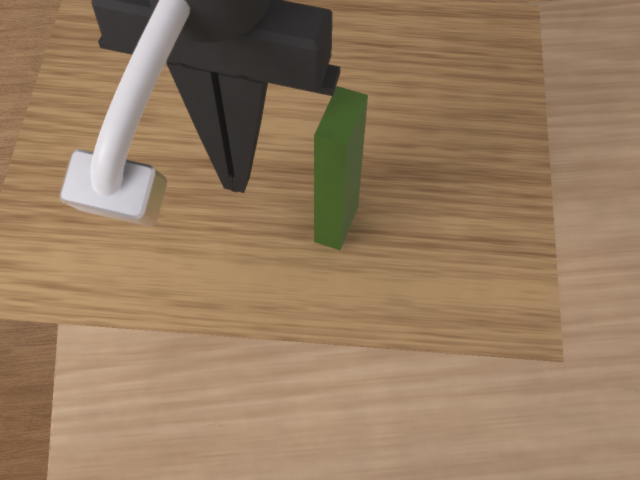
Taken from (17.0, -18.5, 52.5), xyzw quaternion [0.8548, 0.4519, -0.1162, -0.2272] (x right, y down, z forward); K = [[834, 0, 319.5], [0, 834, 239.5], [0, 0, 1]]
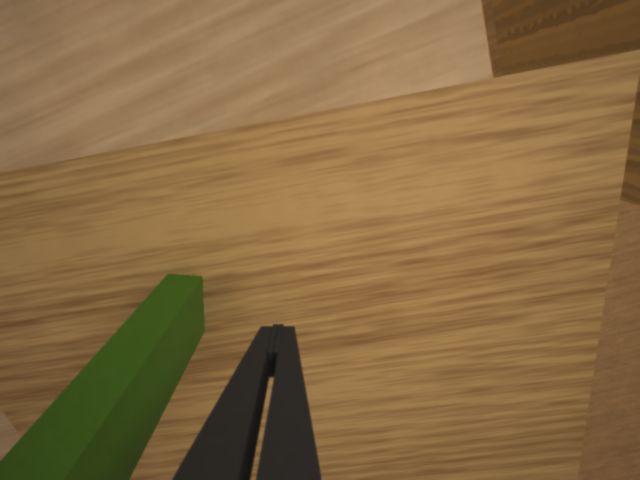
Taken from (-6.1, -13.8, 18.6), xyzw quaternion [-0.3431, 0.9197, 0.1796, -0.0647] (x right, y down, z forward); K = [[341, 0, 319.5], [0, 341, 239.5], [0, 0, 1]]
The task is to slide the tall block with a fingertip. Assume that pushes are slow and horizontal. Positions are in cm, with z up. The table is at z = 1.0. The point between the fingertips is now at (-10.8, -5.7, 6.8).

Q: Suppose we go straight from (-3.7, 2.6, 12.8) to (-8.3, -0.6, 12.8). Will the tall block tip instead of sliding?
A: Yes
